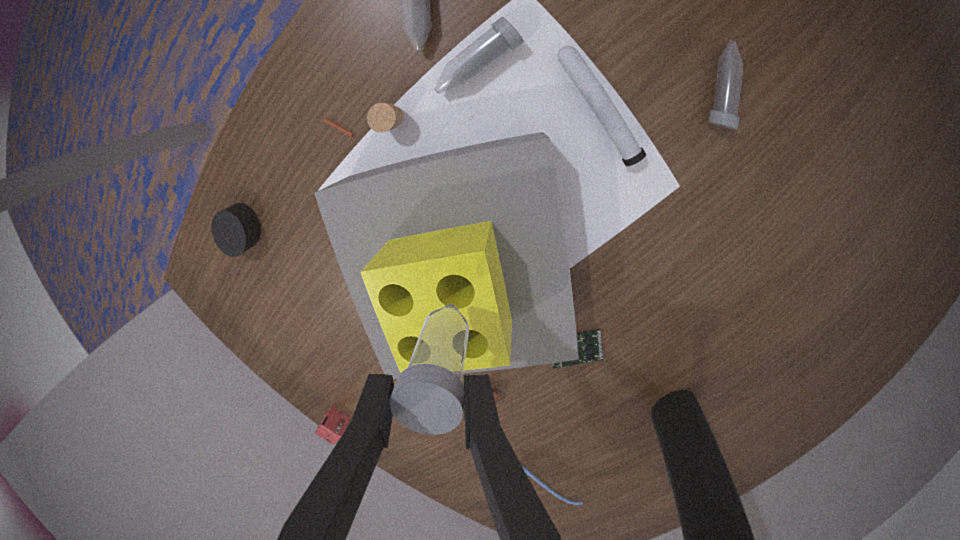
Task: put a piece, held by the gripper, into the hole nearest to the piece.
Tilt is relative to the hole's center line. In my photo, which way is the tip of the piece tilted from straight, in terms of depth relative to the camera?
Away from the camera
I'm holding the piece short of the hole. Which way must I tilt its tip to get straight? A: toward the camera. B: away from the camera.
A
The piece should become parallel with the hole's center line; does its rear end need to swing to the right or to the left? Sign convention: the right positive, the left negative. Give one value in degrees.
-1
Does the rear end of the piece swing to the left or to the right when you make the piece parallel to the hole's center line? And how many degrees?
1° left
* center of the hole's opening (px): (455, 292)
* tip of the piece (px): (451, 308)
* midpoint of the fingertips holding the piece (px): (428, 386)
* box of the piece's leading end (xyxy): [446, 304, 456, 313]
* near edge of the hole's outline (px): (460, 275)
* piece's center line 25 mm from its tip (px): (445, 331)
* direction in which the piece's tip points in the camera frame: [0.05, -0.38, 0.92]
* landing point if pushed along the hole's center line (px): (456, 291)
